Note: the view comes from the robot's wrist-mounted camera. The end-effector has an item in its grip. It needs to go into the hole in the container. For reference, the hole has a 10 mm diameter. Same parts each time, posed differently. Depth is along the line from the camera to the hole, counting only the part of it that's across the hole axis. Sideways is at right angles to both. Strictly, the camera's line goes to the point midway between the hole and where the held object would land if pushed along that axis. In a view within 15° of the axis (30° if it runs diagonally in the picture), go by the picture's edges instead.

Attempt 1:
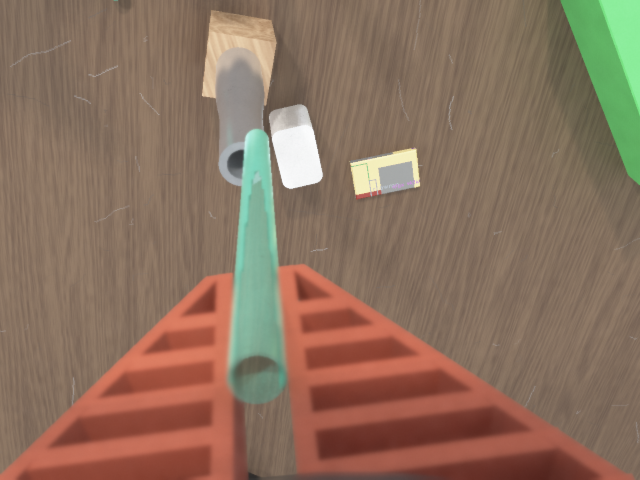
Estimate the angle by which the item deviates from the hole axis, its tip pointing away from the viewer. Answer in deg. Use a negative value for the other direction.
11
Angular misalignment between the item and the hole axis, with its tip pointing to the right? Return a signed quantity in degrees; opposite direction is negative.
1
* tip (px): [257, 140]
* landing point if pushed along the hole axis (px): [256, 139]
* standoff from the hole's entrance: 1 mm

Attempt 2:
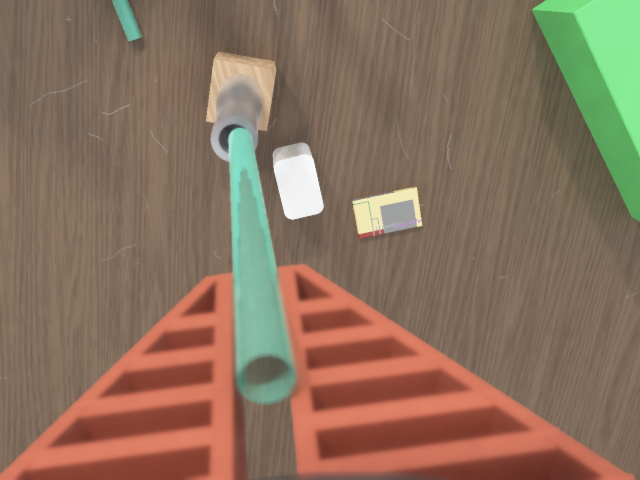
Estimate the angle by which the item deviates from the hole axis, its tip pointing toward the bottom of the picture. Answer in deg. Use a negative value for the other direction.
0
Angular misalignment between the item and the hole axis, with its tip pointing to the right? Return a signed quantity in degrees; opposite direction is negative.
-3
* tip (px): [240, 139]
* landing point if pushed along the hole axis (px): [241, 130]
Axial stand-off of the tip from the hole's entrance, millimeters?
Unclear from nearly end-on: about 0 to 18 mm. A side view would settle it.

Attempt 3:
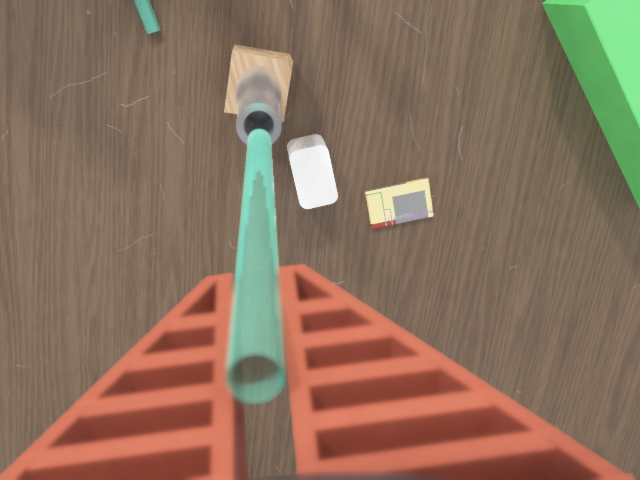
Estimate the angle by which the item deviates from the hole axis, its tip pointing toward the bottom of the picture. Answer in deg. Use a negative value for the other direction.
0
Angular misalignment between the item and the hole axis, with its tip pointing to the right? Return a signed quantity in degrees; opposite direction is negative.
0
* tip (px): [259, 140]
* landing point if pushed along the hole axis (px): [259, 127]
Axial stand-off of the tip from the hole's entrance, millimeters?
Unclear from nearly end-on: about 2 to 26 mm. A side view would settle it.

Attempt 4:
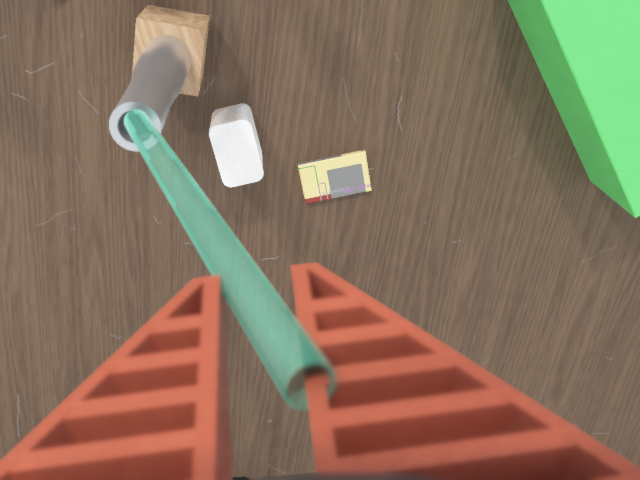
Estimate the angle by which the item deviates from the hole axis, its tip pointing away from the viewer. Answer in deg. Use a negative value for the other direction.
10
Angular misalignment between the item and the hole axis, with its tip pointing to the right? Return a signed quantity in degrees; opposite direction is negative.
-14
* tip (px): [136, 121]
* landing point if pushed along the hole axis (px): [138, 117]
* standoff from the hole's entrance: 4 mm

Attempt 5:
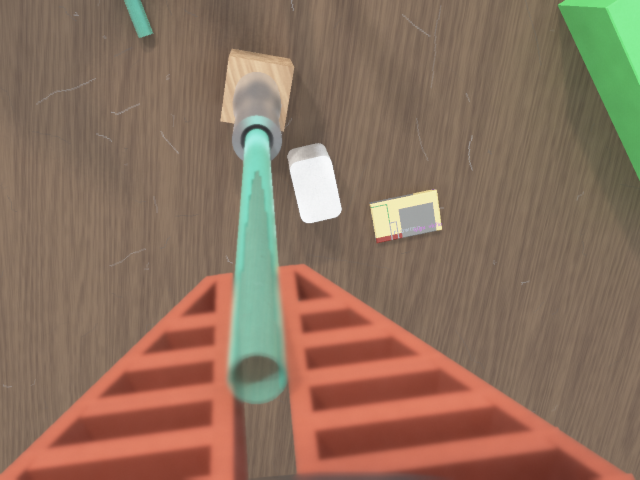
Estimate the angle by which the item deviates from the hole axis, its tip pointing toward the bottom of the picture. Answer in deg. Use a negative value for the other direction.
0
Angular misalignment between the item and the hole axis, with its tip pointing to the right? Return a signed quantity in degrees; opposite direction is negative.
0
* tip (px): [257, 140]
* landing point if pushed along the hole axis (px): [257, 140]
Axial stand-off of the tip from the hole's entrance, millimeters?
Unclear from nearly end-on: about 0 to 4 mm. A side view would settle it.
